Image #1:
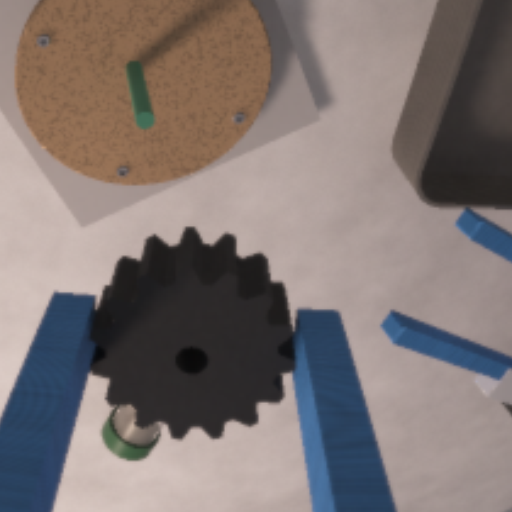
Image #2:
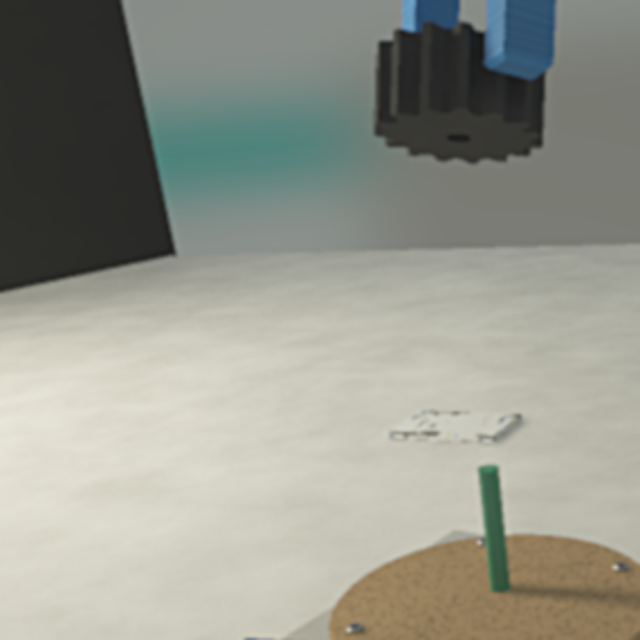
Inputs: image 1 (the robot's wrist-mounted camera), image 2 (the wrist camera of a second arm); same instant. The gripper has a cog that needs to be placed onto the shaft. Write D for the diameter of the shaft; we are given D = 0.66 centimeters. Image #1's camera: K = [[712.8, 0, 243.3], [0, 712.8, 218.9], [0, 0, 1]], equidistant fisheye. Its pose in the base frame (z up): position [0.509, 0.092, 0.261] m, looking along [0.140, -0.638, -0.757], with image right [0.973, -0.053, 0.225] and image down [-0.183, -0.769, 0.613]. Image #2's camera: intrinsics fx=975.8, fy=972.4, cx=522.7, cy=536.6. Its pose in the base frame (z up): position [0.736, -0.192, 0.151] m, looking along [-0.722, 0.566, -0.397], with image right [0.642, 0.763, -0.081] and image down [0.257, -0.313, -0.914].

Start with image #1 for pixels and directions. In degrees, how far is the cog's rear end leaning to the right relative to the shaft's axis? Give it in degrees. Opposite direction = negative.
-9
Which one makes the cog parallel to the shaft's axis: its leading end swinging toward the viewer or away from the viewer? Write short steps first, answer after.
If it were straight, the cog would be seen about 47° from end-on
It's seen about 30° from end-on
Its rear end leans 47 - 30 = 17° toward the viewer, so its leading end points away from the viewer
So: Toward
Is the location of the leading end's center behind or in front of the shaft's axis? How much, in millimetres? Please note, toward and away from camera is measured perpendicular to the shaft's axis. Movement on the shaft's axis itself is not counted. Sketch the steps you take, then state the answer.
Image #1: leading end at (194, 313), shaft at (145, 120)
Image #2: leading end at (459, 138), shaft at (488, 468)
Let g be the gap along the axis, d the offset away from image #1's camera, and s the offset to the right in image #1
s ≈ 1.1 mm
In image #1 it looks 46.1 mm out along the axis: 0.51 g + 0.86 d = 46.1
In image #2 it looks 85.7 mm out along the axis: 0.94 g - 0.21 d - 0.25 s = 85.7
Solving: g = 91.3 mm, d = -0.6 mm
So: In front, 0.6 mm
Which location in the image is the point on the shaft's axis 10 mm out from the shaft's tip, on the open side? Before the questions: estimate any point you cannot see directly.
(148, 136)
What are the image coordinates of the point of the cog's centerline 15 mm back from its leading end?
(192, 348)
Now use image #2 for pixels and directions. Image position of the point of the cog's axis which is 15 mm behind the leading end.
(461, 78)
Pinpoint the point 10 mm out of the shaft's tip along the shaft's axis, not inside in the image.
(484, 435)
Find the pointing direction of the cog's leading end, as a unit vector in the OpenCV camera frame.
[-0.04, 1.00, 0.08]
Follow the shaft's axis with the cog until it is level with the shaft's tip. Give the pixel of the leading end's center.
(492, 468)
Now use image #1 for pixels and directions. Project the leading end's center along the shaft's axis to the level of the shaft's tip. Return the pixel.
(148, 118)
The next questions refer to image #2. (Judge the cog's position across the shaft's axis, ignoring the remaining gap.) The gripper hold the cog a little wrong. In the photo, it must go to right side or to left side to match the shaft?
Left side
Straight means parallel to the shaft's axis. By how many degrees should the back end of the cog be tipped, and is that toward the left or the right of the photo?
8°, toward the left.
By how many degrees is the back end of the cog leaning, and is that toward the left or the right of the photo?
8°, toward the right.
